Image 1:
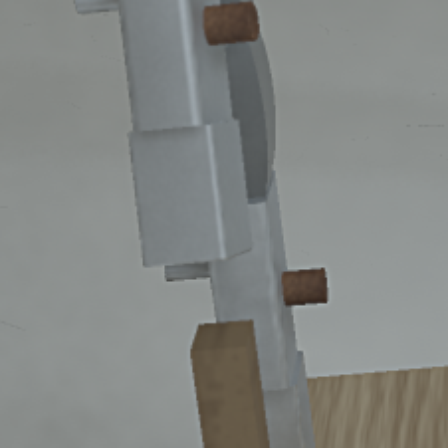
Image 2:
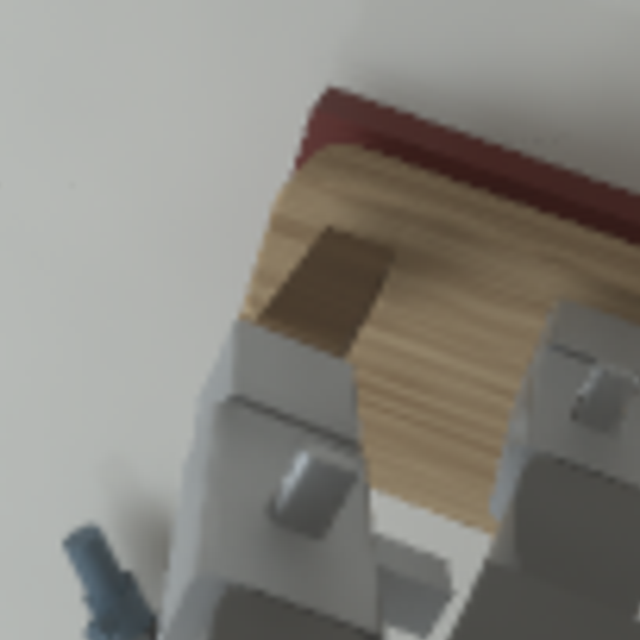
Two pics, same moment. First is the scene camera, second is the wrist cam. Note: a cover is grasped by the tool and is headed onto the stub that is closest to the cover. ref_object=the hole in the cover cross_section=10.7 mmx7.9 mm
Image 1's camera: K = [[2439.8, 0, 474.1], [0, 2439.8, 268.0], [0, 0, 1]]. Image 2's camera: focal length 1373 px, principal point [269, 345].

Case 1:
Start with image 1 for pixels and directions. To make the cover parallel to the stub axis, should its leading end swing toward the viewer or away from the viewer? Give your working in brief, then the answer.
If it were straight, the cover would be seen about 72° from end-on
It's seen about 86° from end-on
Its rear end leans 86 - 72 = 14° away from the viewer, so its leading end points toward the viewer
=> Away

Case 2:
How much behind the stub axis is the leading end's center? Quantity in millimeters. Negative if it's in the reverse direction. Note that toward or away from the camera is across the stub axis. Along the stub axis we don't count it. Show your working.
Image 1: leading end at [199, 258], stub at [221, 335]
Image 2: leading end at [275, 384], stub at [290, 358]
Let g be the gap along the axis, d the offset away from image 1's camera, and s the offset to the right in image 1
s ≈ -1.6 mm
In image 1 it looks 10.6 mm out along the axis: 0.94 g + 0.34 d = 10.6
In image 2 it looks 0.2 mm across the axis (right is positive): 0.93 d + 0.38 s = 0.2
Solving: g = 11.0 mm, d = 0.9 mm
=> +0.9

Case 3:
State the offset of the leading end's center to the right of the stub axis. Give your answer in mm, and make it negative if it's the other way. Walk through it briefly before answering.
Leading end at [199, 258], stub at [221, 335]
Gap along the axis ≈ 11.0 mm
Pushed straight on, it lands at [209, 334]
Its miss has a component of 11.9 px to the left
Scale that way ≈ 7.43 px/mm
Offset = 11.9 / 7.43 = 1.6 mm
=> -1.6

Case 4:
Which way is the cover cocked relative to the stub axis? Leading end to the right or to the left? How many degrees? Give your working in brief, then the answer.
Leading end at [199, 258]
30 mm back along its center line: [173, 35]
If it were straight, that would be at [168, 41]
The difference has a component of 5.6 px to the right
At about 7.65 px/mm, that's 5.6 / 7.65 = 0.7 mm
Its rear end leans asin(0.7 / 30) = 1° that way, so its leading end points to the left
=> Left, 1°
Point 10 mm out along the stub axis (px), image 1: [212, 265]
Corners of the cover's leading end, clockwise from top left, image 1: [141, 268], [172, 257], [254, 249], [226, 260]
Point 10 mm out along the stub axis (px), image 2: [269, 391]
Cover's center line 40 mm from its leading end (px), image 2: [272, 598]
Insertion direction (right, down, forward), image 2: [0.25, -0.36, 0.90]
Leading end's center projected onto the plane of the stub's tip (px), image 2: [298, 347]

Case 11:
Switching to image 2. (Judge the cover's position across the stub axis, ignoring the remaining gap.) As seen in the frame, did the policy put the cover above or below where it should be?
Above
